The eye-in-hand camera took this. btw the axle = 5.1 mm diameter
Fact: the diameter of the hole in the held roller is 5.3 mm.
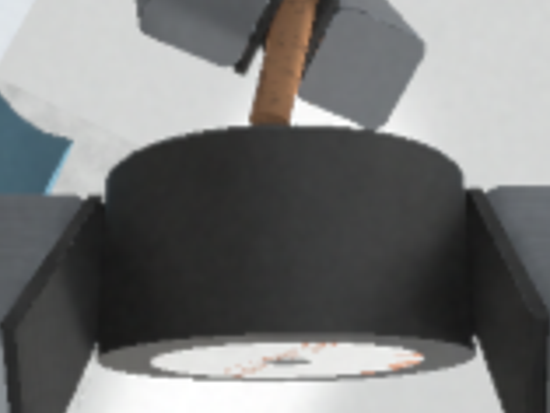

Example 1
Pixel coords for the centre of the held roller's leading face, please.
(286,181)
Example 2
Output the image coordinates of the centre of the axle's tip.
(269,122)
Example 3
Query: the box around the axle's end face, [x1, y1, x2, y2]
[248, 111, 289, 132]
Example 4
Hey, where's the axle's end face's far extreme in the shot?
(267,131)
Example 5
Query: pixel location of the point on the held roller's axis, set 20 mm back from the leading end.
(287,361)
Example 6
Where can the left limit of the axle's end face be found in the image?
(248,117)
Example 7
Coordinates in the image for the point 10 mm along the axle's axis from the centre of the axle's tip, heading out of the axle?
(252,196)
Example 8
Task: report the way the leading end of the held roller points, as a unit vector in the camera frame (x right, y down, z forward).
[-0.02, -0.94, 0.33]
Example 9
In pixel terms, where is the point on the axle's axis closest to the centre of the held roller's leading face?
(253,190)
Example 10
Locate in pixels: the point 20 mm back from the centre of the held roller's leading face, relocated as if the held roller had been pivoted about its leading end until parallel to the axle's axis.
(250,352)
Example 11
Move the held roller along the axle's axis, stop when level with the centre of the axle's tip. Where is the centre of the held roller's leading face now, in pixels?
(300,111)
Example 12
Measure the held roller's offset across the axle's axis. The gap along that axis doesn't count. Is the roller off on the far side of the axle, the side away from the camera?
No
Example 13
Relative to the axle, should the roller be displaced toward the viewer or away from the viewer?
Away from the viewer
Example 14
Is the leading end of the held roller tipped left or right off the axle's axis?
Left
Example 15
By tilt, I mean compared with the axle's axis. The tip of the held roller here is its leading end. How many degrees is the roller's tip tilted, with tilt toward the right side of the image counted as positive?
-12.0°
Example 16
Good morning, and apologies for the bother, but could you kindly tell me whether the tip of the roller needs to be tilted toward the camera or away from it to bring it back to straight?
Away
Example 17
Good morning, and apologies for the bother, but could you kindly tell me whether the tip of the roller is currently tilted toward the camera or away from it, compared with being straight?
Toward
